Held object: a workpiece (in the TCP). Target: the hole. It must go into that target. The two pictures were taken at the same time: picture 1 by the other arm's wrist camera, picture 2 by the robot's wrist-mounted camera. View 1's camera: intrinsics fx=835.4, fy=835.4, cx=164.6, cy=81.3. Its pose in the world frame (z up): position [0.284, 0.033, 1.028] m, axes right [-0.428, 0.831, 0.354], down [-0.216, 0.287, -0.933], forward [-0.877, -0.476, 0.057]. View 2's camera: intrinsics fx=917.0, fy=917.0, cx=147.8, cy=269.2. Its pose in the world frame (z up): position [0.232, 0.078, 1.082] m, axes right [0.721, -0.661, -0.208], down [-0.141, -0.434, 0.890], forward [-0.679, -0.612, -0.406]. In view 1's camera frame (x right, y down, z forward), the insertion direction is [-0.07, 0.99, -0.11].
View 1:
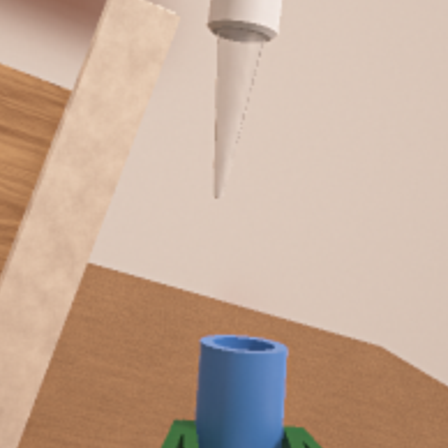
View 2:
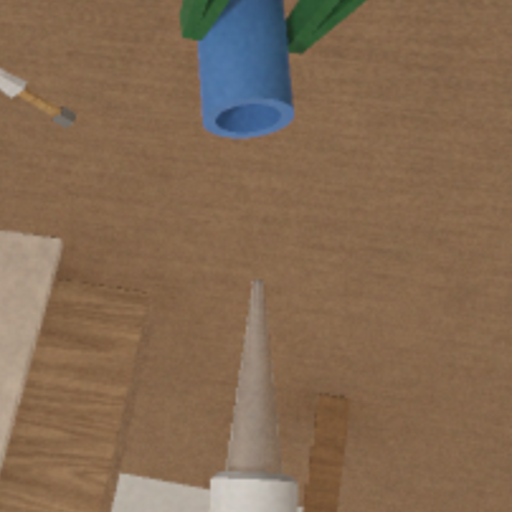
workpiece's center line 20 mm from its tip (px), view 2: [255, 406]
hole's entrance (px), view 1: [243, 343]
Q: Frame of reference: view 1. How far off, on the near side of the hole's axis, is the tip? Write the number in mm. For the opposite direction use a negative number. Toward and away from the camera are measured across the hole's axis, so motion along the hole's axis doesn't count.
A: -10.0
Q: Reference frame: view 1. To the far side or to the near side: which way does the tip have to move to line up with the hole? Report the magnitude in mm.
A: 10.0 mm to the near side
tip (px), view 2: [258, 281]
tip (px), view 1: [217, 198]
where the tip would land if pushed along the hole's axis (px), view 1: [209, 329]
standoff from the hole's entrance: 22.9 mm
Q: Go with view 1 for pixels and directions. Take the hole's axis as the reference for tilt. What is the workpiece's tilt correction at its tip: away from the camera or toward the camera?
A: The tip needs 4° away from the camera.
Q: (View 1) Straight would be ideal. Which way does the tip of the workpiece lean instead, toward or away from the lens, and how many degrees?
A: Toward the lens, 4°
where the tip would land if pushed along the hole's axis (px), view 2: [247, 148]
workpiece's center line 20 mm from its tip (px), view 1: [233, 89]
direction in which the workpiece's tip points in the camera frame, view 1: [-0.15, 0.97, -0.17]
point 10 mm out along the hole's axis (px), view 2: [253, 179]
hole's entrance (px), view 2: [248, 118]
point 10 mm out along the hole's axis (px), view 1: [247, 281]
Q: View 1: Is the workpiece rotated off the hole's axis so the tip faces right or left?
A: left
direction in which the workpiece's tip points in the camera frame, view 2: [0.05, -0.97, 0.25]
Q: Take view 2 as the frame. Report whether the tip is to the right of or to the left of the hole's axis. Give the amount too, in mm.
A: 0.4 mm left
